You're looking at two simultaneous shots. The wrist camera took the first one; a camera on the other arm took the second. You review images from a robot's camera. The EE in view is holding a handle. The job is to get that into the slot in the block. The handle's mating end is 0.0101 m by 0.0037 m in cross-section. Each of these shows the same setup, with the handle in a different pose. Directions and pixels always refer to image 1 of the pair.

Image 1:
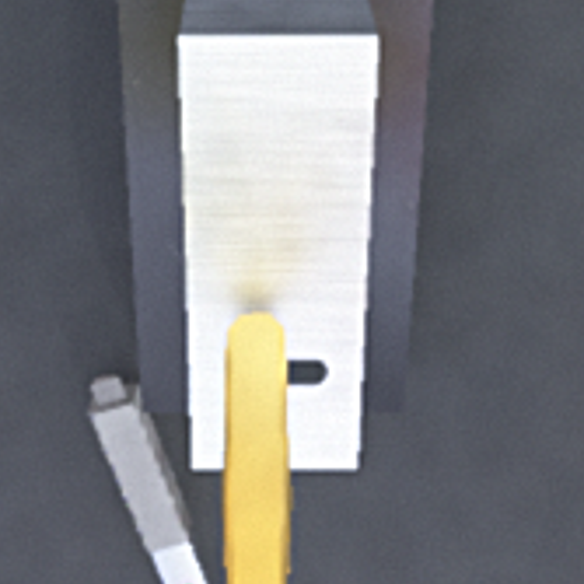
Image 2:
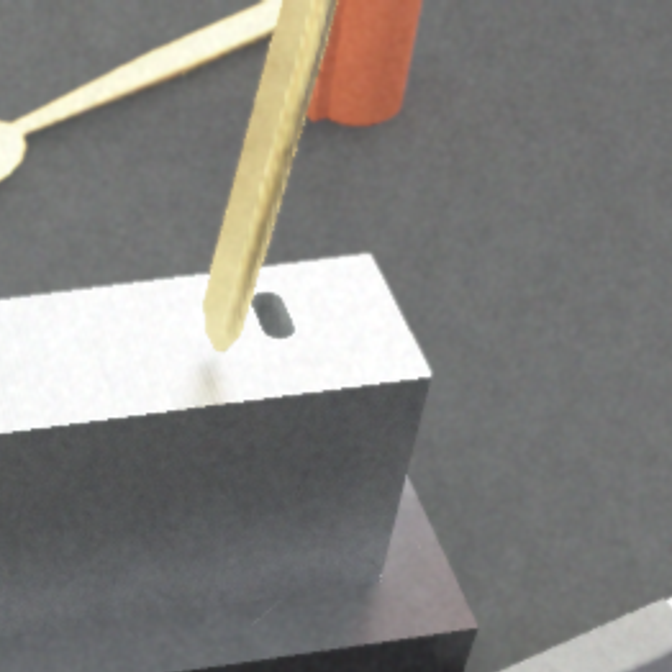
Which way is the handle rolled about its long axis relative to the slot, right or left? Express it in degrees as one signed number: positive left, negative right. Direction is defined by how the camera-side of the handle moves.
5.6
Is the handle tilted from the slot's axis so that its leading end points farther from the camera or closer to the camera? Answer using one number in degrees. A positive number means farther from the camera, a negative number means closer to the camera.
-8.5
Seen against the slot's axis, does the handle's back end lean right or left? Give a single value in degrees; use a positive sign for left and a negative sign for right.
-0.2
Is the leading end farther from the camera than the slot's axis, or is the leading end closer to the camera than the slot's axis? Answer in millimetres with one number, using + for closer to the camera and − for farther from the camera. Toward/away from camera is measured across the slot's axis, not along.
11

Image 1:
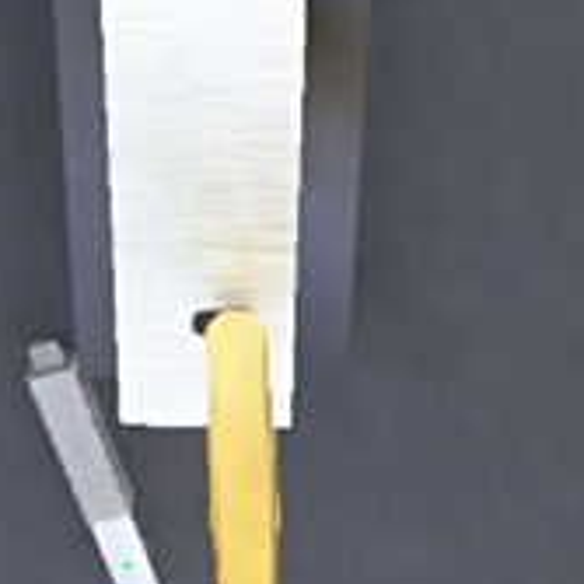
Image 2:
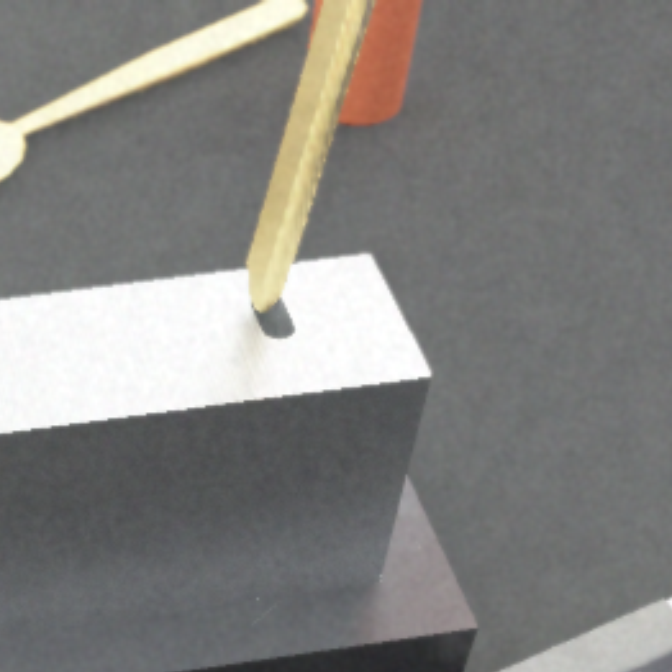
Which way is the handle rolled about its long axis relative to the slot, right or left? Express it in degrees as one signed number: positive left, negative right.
1.0
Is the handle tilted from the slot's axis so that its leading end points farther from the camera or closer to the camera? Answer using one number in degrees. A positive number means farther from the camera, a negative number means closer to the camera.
-9.8
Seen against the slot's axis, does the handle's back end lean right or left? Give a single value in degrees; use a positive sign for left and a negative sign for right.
-2.4
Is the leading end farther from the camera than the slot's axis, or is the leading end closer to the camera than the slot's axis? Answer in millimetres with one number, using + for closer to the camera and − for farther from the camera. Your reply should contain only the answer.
2

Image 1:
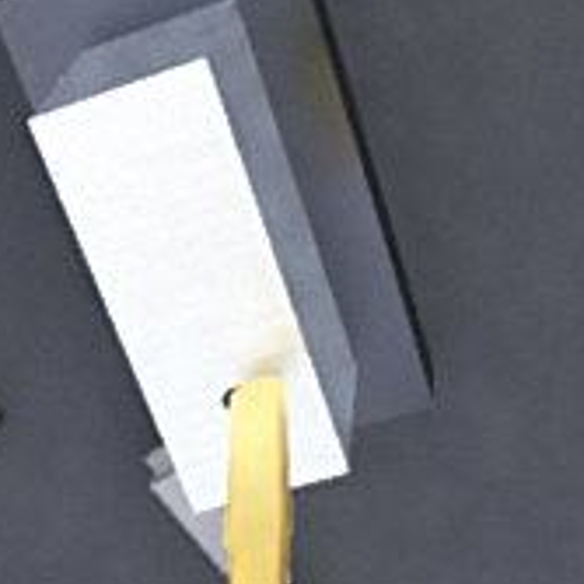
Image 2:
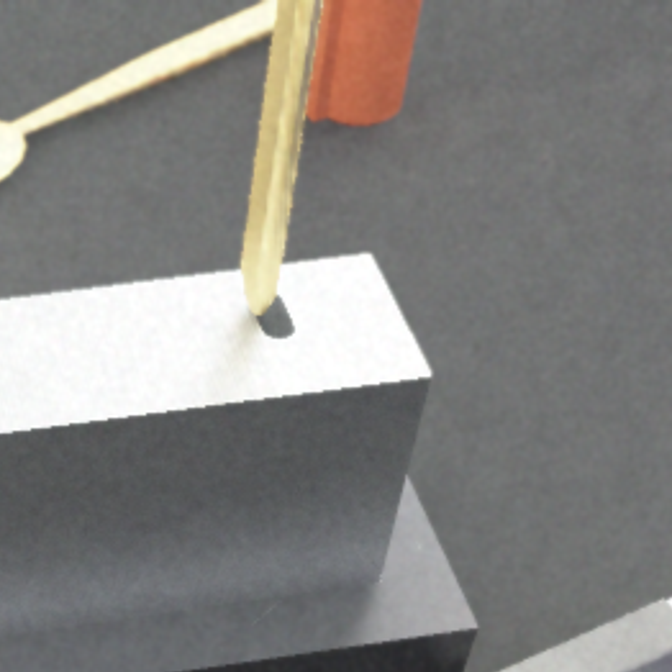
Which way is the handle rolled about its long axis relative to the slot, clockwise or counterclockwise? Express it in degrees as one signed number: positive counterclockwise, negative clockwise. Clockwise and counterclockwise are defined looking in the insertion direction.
-0.2
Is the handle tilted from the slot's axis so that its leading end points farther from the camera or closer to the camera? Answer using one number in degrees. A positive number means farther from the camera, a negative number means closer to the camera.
0.0
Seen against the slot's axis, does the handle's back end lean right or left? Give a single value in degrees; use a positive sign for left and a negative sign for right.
-5.1
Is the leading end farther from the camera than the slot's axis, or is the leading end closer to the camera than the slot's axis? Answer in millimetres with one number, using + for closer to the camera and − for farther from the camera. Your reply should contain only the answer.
3

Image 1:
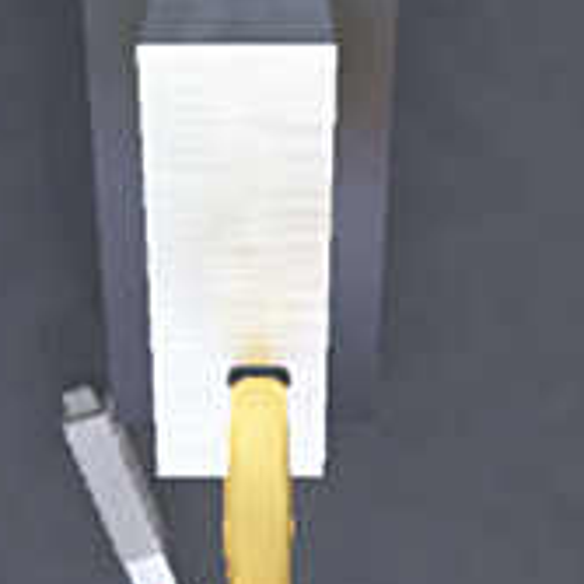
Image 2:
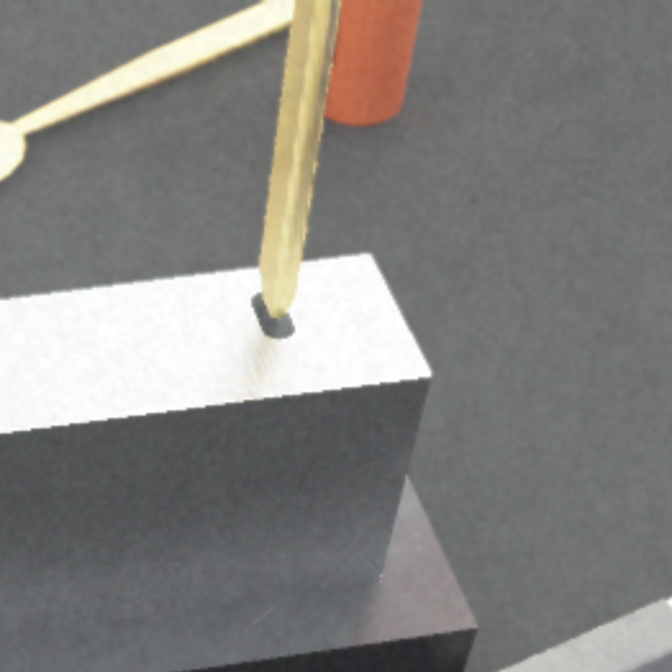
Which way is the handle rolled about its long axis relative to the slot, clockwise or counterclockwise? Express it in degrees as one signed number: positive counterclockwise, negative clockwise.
0.0
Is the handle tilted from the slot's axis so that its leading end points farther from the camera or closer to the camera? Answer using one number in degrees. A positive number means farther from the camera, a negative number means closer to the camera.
0.0
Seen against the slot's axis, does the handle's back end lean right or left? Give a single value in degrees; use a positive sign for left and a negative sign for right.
0.0
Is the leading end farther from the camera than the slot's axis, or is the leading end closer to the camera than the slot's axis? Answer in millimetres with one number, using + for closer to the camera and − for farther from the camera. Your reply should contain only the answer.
0
